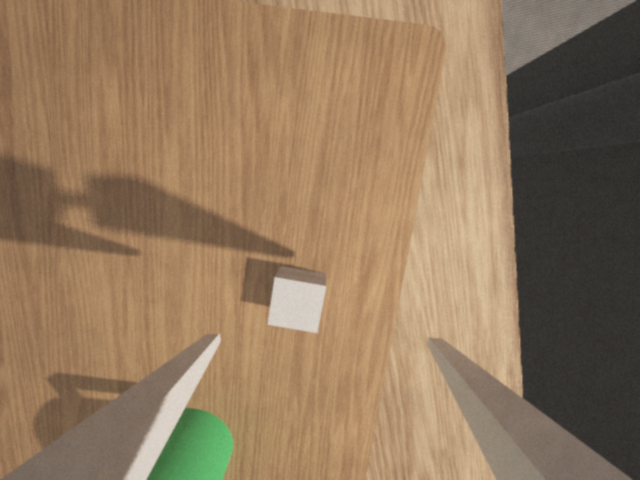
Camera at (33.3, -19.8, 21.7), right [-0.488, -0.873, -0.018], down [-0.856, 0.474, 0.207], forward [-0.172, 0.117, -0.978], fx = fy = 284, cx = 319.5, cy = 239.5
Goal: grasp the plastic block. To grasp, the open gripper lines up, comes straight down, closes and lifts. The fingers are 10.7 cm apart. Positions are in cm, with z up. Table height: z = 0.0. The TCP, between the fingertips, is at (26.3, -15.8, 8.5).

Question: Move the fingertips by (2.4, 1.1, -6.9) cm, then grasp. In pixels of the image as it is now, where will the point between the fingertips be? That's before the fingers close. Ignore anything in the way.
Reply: (295, 269)

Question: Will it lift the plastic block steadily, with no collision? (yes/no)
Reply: no
